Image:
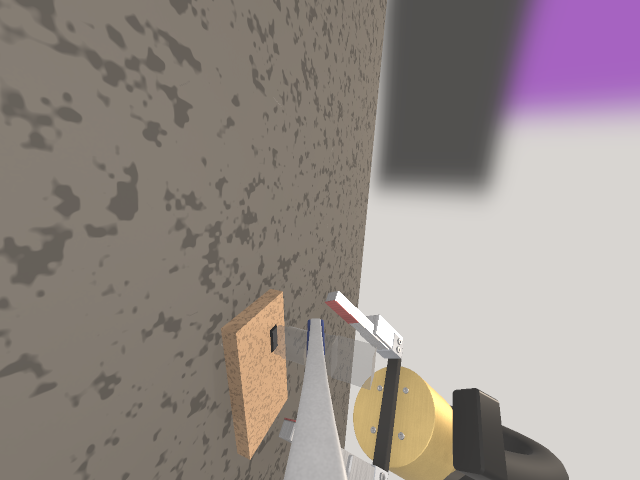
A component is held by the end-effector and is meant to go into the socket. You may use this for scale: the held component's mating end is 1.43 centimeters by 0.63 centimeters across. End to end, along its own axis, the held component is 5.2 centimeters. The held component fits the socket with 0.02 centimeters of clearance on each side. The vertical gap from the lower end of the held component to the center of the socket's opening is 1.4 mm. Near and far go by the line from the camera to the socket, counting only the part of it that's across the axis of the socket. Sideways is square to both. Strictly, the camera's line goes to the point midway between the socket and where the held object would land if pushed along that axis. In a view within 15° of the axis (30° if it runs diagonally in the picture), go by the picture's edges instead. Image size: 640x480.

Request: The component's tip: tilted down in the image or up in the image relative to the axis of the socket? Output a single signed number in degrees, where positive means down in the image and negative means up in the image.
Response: 0

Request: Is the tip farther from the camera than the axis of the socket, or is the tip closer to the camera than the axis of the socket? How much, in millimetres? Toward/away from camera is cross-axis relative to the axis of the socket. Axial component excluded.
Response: 0.0 mm

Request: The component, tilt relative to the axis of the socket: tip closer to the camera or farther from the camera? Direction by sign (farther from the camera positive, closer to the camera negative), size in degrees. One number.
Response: 0

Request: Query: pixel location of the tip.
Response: [276, 339]

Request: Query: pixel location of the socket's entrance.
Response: [273, 338]

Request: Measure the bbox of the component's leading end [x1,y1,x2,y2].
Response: [272, 325, 279, 353]

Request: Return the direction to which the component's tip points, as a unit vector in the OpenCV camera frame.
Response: [-0.92, -0.12, 0.37]

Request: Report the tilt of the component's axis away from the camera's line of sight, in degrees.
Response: 64 deg

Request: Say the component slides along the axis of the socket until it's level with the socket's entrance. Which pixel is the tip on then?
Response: [273, 338]
